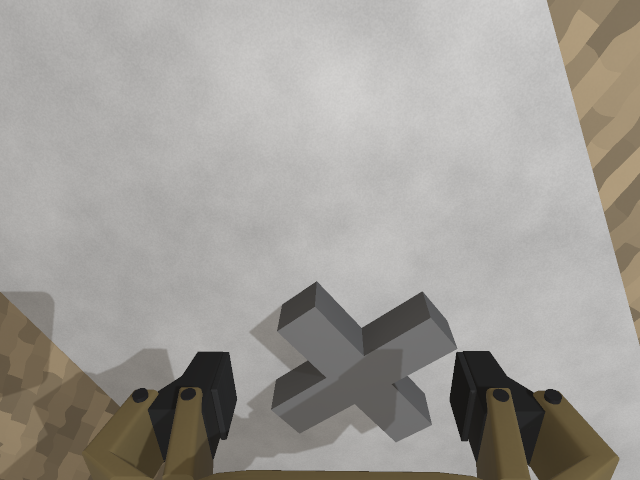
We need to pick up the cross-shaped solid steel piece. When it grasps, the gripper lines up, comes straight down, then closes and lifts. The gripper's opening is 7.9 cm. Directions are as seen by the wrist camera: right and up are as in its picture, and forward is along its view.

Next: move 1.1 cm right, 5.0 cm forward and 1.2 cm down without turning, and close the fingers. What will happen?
It's held firmly, and lifts cleanly.

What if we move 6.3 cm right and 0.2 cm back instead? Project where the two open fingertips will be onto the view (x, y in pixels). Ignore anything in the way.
(407, 377) and (632, 377)

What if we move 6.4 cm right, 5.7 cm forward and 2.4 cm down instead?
(384, 386) and (546, 387)
